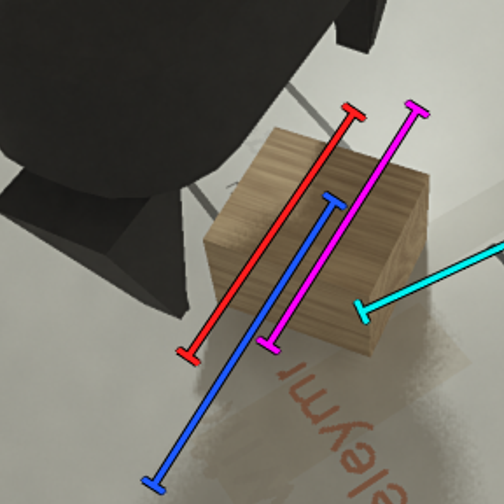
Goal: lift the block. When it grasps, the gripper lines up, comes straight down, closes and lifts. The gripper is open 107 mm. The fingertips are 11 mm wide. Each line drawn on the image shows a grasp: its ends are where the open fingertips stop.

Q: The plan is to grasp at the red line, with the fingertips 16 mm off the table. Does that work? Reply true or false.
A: true
